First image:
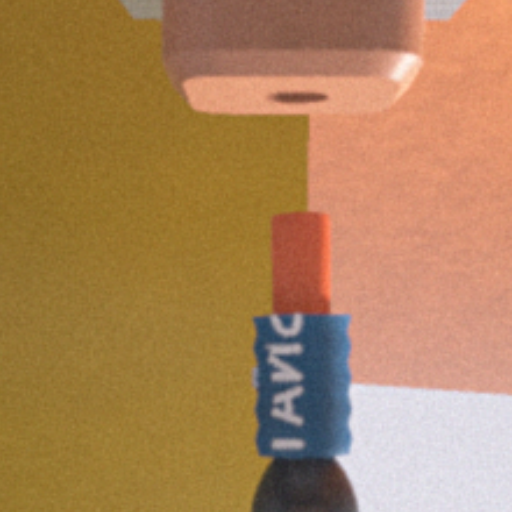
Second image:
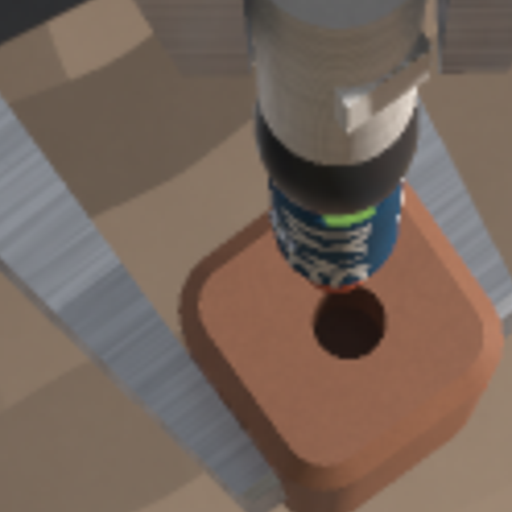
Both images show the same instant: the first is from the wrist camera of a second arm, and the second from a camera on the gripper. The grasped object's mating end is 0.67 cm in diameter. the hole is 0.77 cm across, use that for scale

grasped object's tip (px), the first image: [300, 215]
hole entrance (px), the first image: [296, 97]
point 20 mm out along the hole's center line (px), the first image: [294, 274]
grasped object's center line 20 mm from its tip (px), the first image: [303, 391]
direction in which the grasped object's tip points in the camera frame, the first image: [-0.02, -0.99, -0.11]
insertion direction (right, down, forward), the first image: [0.01, -0.99, -0.17]
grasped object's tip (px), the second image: [335, 259]
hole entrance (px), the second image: [349, 321]
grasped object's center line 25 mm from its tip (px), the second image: [336, 170]
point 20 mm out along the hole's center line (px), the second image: [354, 278]
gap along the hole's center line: 13.5 mm
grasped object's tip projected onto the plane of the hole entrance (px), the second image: [333, 290]
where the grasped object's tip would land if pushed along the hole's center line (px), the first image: [301, 91]
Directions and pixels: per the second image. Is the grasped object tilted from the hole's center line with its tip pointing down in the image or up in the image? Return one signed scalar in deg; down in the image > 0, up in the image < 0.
4
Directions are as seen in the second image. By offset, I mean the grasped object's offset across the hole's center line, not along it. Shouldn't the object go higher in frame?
No
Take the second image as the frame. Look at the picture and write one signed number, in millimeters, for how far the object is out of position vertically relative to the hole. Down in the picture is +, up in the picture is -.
-3.2 mm
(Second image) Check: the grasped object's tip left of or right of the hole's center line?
left
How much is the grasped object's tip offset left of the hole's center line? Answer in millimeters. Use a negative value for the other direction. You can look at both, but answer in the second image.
1.6
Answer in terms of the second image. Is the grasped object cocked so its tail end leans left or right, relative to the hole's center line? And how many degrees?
1 deg left
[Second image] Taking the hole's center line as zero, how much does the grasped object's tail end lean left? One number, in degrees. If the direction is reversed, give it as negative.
1
